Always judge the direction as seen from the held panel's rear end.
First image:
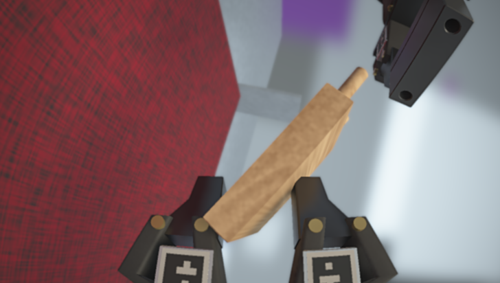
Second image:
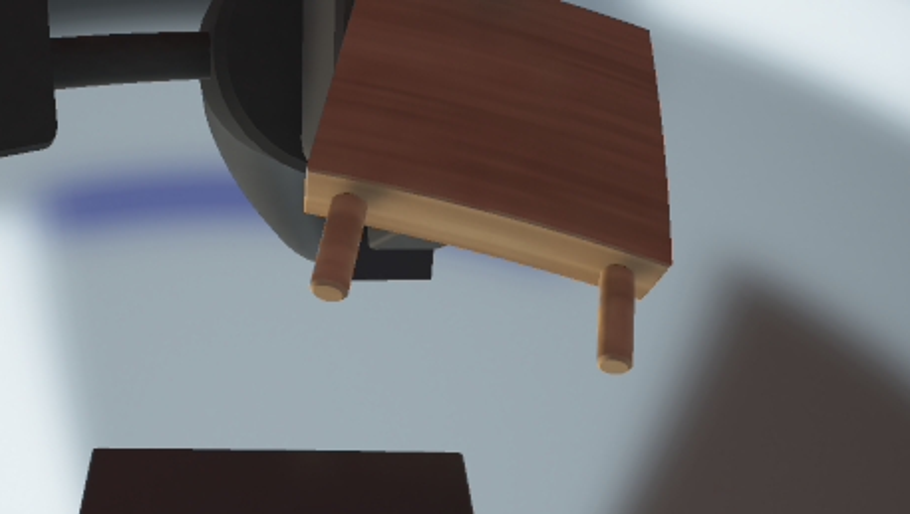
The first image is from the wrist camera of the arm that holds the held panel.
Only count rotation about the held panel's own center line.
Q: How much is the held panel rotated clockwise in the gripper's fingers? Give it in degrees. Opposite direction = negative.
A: -12
